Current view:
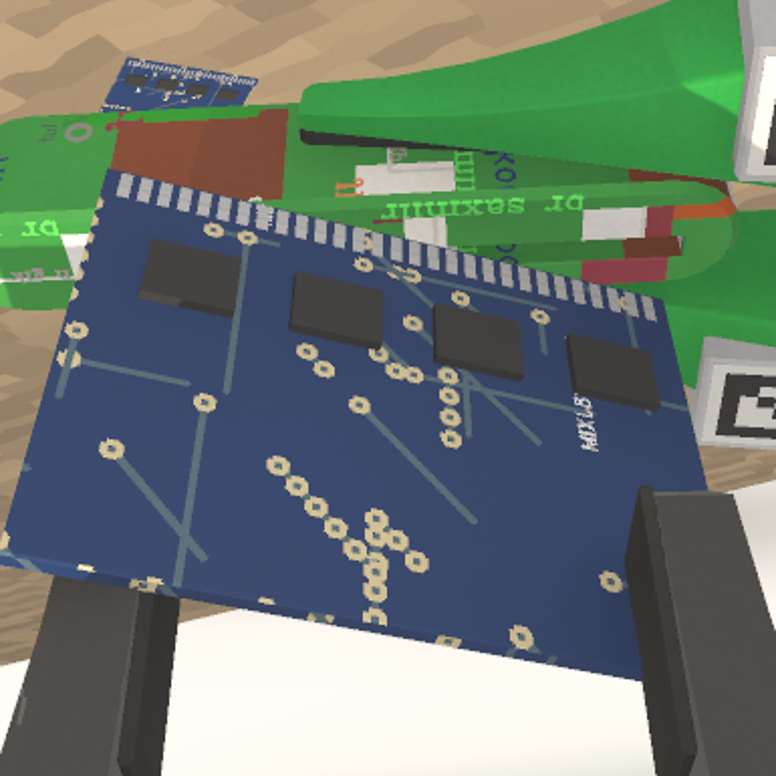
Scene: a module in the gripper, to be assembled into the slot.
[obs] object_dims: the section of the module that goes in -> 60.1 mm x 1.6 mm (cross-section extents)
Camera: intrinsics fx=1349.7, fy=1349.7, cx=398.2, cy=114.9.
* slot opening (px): [397, 260]
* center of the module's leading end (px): [393, 240]
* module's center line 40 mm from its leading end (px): [393, 567]
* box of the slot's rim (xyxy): [111, 236, 684, 284]
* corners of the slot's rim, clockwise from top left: [111, 264], [684, 236], [682, 257], [117, 284]
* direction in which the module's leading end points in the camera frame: [0.00, -0.58, 0.82]
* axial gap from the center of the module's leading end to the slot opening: 2.6 mm
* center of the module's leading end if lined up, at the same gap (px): [397, 279]
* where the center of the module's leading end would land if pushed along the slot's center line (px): [393, 221]
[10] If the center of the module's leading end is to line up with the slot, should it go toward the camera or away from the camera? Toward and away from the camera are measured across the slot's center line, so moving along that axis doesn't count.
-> away
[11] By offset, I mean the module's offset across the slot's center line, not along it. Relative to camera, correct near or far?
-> Far
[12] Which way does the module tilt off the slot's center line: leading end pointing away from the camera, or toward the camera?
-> away
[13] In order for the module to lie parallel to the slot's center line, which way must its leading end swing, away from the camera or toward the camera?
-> toward
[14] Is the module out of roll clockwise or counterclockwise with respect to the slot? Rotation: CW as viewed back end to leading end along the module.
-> clockwise
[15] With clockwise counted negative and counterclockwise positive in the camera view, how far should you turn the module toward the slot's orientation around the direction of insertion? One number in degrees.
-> +20.5°
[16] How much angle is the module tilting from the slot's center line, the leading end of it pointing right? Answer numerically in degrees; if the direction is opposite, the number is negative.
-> 0.5
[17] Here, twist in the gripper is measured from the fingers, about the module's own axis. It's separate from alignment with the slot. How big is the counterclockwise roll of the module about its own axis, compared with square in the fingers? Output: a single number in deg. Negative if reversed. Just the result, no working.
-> -18.0
